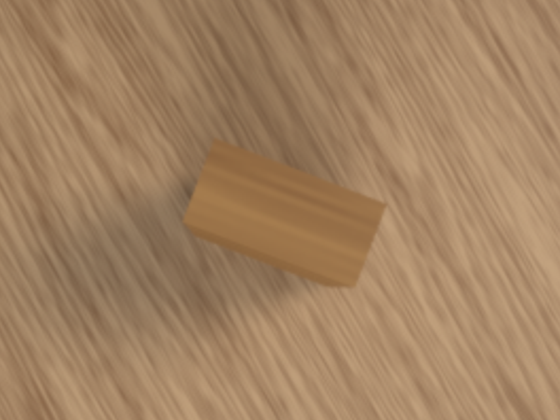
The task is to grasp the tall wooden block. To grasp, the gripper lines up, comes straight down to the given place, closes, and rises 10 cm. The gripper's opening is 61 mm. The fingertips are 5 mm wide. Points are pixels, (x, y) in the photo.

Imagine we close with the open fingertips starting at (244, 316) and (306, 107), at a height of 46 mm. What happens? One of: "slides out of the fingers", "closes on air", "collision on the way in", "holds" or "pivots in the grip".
holds
